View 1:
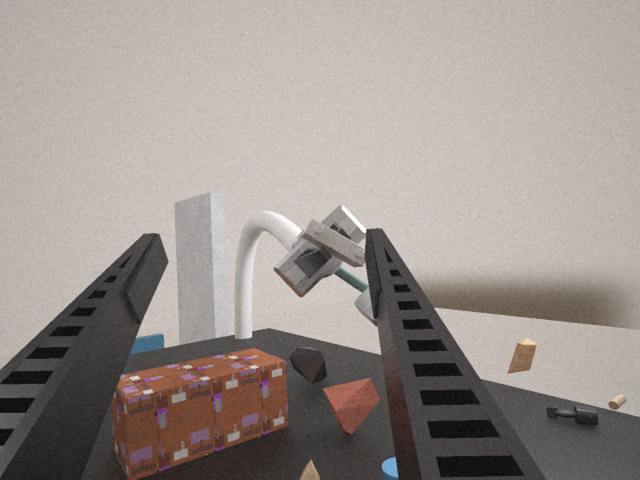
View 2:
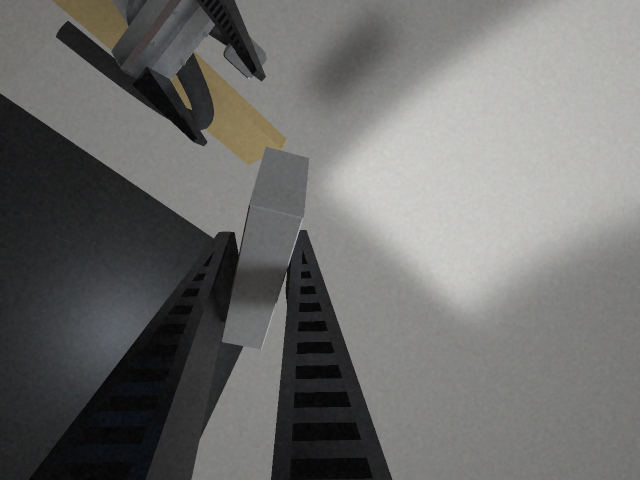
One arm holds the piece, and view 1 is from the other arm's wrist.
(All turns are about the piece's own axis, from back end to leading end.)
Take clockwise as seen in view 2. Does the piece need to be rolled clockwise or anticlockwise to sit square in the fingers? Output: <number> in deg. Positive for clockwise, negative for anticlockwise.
-17
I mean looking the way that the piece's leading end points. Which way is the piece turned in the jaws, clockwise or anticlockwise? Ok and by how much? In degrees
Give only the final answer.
17° clockwise
